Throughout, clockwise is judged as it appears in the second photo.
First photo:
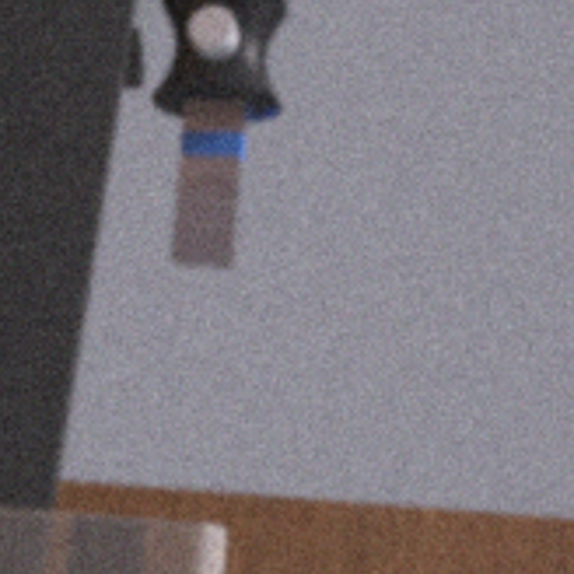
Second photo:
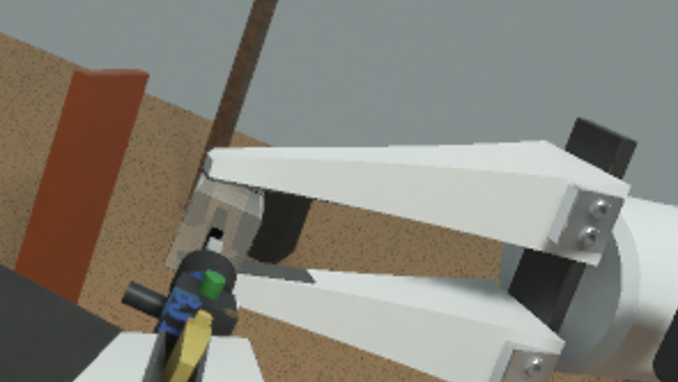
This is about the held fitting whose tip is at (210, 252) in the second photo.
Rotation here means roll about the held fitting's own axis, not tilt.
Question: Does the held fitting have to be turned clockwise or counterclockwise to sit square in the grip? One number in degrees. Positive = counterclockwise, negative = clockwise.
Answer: 23
